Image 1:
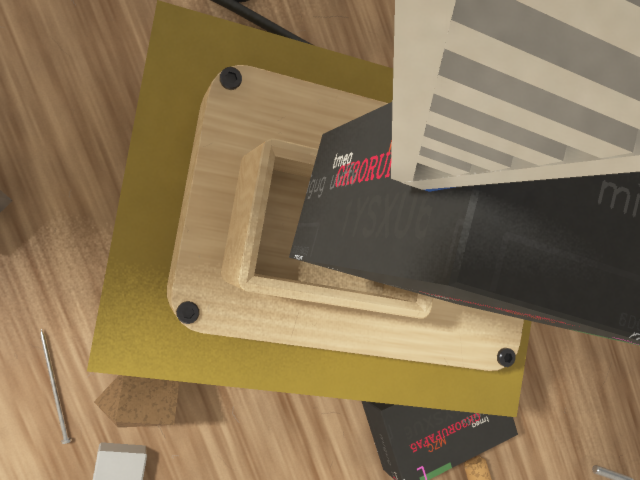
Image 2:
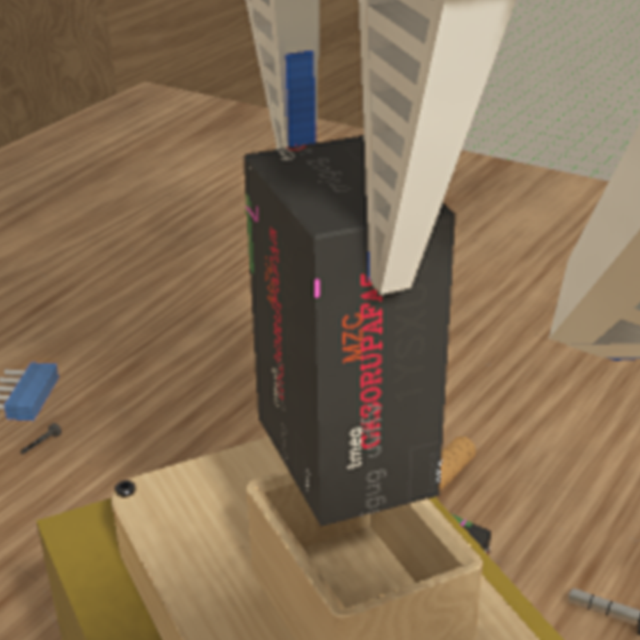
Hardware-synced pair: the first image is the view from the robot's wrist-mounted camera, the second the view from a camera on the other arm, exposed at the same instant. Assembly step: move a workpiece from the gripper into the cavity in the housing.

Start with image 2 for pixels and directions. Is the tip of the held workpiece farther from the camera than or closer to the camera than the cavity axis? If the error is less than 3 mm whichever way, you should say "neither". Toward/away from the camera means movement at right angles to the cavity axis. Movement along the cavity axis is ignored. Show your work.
Image 2: tip at [344, 457], cavity at [358, 521]
Image 1: tip at [391, 222], cavity at [351, 232]
Let g be the gap along the axis, d the offset away from image 2's camera, and s the offset to the right in image 2
s ≈ -3.4 mm
In image 2 it looks 15.0 mm out along the axis: 0.75 g + 0.66 d + 0.01 s = 15.0
In image 1 it looks -2.2 mm across the axis (down is positive): 0.62 d + 0.79 s = -2.2
Solving: g = 19.4 mm, d = 0.8 mm
Answer: neither
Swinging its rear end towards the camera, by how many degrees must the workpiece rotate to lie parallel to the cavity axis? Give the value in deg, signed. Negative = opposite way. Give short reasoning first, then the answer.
If it were straight, the workpiece would be seen about 52° from end-on
It's seen about 53° from end-on
Its rear end leans 53 - 52 = 1° farther from the camera, so its tip points closer to the camera
Answer: 1
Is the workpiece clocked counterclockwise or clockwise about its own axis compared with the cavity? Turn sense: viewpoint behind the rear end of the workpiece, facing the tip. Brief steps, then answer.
Across its tip, its midline runs from [289, 470] to [397, 444]
Matched to the cavity, that would run from [291, 473] to [395, 442]
So it's rolled about 5° clockwise
Answer: clockwise
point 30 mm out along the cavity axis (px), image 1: [400, 231]
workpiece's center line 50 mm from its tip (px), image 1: [526, 219]
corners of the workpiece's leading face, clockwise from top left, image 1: [323, 137], [481, 193], [454, 300], [291, 255]
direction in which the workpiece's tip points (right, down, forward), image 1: [-0.31, -0.02, 0.95]
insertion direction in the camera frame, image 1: [-0.30, -0.01, 0.95]
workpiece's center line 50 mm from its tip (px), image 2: [343, 268]
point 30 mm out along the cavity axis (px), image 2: [359, 422]
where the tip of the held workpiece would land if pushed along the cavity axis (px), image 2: [344, 519]
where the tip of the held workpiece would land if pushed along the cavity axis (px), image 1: [361, 223]
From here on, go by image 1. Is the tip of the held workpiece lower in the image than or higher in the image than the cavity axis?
higher
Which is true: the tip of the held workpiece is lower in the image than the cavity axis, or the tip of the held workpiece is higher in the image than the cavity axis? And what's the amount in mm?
higher, 2.1 mm
